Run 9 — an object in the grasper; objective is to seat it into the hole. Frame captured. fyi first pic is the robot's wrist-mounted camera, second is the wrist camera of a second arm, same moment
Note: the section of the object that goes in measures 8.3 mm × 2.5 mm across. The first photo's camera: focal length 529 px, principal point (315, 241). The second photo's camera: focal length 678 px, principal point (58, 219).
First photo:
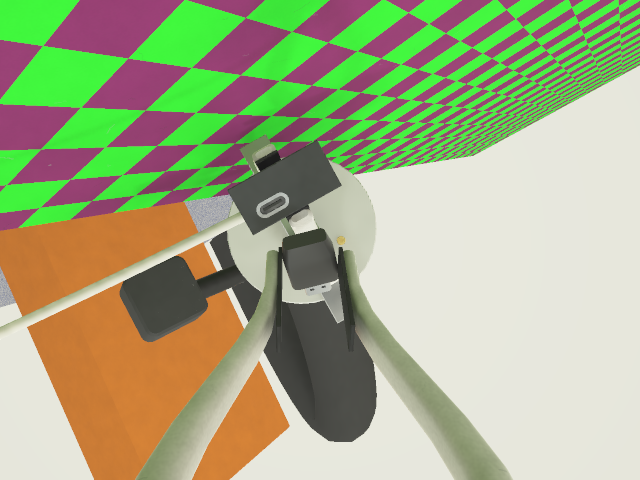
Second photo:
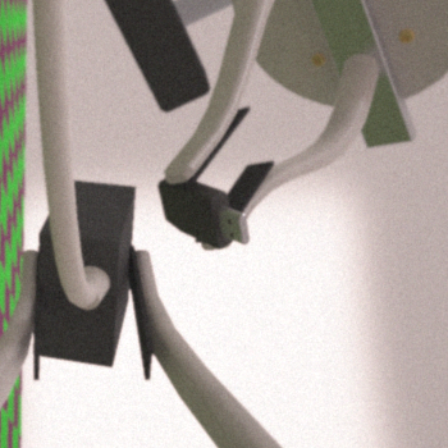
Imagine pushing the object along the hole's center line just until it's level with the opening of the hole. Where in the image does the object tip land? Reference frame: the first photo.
(318, 289)
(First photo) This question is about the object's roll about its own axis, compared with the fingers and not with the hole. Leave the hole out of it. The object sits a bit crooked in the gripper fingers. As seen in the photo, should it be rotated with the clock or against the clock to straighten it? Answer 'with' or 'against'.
with
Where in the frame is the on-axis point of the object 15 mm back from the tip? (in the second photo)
(199, 212)
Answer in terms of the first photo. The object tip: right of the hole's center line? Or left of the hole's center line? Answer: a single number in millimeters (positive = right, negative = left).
14.2
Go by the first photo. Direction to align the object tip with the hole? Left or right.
left
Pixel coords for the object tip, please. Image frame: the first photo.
(318, 290)
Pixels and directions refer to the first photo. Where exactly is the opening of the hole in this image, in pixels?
(272, 205)
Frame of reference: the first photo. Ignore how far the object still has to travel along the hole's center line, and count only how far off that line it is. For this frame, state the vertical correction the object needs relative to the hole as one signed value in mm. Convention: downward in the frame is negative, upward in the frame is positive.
+26.9 mm
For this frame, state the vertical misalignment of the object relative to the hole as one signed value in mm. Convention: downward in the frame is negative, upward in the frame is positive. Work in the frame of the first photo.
-26.9 mm
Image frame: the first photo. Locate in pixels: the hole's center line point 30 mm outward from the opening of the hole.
(273, 209)
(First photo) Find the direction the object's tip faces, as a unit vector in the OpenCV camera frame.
[0.15, 0.60, 0.78]
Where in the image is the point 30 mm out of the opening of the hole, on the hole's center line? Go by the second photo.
(129, 168)
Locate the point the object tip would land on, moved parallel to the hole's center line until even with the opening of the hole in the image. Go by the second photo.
(245, 234)
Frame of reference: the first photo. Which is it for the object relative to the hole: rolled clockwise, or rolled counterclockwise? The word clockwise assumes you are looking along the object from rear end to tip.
clockwise
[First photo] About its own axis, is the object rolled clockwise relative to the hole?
yes
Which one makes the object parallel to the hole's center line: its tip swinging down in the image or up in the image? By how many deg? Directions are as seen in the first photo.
43 degrees up
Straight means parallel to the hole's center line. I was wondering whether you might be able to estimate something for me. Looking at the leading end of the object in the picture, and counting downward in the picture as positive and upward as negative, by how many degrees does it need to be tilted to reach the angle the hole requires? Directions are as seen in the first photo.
-43°
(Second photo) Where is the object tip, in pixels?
(245, 230)
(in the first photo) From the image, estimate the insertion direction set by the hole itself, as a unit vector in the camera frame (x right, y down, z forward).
[-0.09, -0.11, 0.99]
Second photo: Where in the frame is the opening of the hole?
(111, 221)
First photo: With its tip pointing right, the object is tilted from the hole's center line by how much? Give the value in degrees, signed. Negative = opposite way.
12
